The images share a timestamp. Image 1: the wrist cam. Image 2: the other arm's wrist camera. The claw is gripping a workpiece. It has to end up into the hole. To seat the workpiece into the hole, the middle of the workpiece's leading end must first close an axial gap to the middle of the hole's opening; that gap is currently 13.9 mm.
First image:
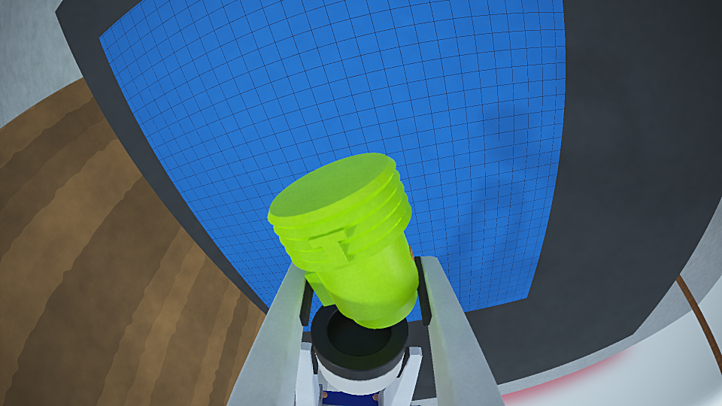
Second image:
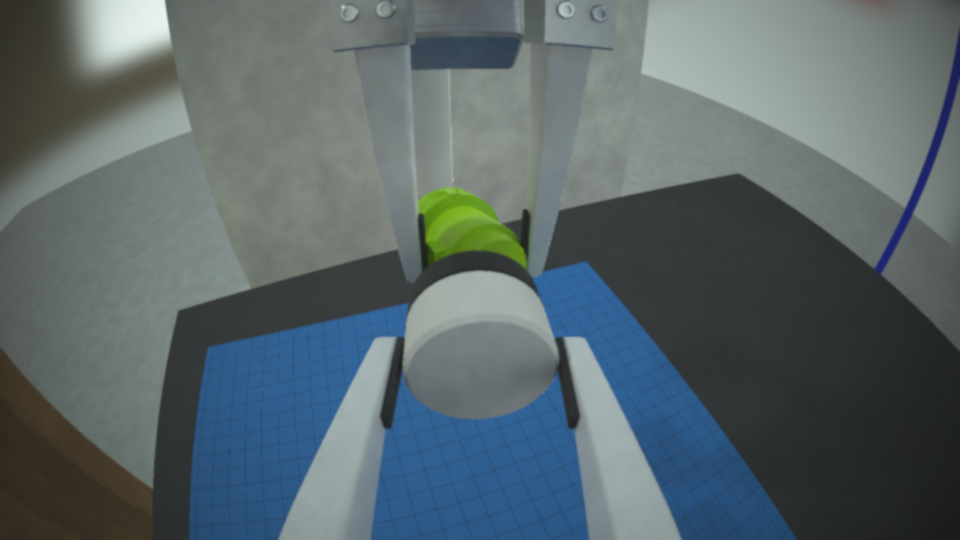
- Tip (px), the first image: x=384, y=302
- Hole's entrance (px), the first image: x=359, y=327
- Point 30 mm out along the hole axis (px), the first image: x=357, y=265
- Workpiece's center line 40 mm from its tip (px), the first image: x=329, y=186
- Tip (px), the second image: x=496, y=273
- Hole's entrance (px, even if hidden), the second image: x=473, y=305
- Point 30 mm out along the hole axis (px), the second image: x=466, y=246
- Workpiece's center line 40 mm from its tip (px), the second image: x=446, y=230
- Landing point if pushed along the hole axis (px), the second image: x=503, y=303
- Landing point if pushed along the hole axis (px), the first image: x=382, y=327

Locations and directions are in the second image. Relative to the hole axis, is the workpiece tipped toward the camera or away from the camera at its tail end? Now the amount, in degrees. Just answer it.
Away, 4.8 degrees

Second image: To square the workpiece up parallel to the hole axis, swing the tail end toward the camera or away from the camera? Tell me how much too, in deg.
Toward, 4.8 degrees

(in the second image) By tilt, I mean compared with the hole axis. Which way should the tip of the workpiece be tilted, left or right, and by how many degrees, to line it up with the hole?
Left, 21.3 degrees

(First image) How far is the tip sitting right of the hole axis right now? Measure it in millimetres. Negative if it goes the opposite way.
7.7

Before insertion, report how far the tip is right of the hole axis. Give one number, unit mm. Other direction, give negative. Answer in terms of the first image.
7.7
